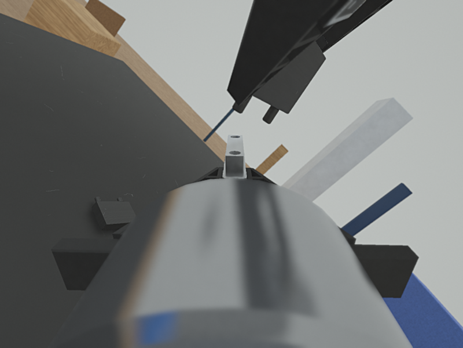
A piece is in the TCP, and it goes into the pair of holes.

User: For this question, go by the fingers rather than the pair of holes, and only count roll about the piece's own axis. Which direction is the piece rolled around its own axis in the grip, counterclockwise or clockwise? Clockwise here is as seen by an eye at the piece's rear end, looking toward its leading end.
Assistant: clockwise
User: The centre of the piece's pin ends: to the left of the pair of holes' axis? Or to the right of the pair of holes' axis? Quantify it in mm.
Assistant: right, 9.1 mm
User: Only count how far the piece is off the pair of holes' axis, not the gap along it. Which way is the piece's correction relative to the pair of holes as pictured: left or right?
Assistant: Left
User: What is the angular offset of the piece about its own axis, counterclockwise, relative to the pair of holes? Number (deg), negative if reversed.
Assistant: -40
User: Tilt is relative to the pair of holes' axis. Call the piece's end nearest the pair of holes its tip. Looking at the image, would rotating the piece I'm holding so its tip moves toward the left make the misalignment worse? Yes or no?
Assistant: Yes
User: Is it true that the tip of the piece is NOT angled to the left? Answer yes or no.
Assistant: no
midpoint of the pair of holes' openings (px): [235, 143]
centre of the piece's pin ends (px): [252, 117]
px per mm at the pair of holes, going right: 1.8
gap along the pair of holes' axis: 15.2 mm
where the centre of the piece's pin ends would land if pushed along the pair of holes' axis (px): [251, 144]
